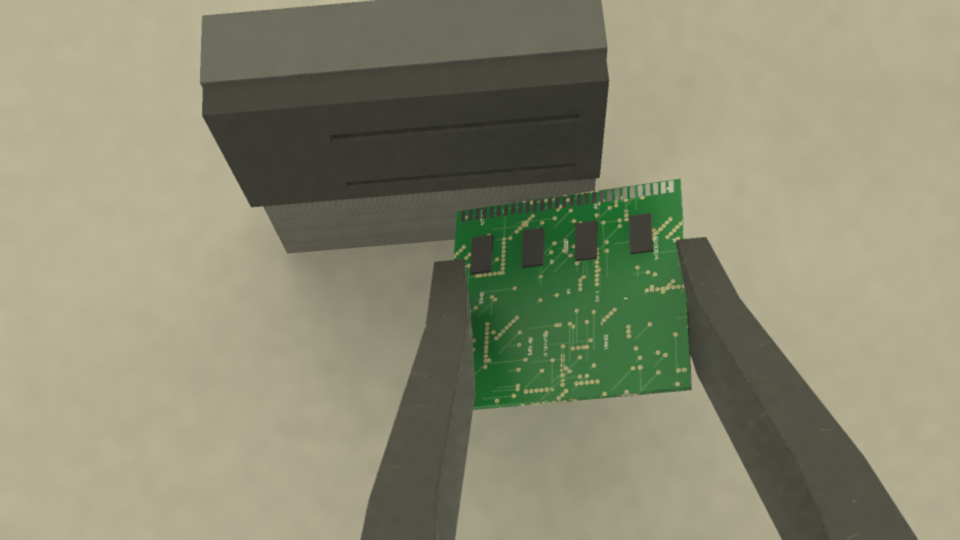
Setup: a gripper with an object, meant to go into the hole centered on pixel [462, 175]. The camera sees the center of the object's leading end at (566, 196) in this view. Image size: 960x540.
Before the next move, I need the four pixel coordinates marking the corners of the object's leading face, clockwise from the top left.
(460, 210), (676, 178), (677, 182), (462, 213)

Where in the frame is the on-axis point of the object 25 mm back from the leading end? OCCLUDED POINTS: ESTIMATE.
(565, 278)

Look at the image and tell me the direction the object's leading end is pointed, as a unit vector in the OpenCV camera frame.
[0.05, -0.86, 0.51]

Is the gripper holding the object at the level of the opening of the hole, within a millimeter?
no

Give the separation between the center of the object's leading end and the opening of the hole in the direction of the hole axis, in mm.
9.5

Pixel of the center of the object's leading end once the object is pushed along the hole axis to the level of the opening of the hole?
(562, 164)

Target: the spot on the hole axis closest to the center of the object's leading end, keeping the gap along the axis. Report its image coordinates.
(464, 207)

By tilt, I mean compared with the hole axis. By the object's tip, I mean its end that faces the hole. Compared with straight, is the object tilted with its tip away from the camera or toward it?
It's tilted with its tip away from the camera.

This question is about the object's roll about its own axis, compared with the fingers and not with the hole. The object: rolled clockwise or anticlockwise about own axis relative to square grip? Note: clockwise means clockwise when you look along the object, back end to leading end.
anticlockwise

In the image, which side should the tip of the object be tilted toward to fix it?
Left

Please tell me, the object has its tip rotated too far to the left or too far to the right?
Too far to the right.

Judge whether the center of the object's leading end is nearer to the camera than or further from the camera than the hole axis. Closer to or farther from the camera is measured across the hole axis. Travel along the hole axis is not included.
nearer

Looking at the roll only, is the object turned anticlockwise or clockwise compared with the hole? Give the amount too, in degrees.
15° anticlockwise
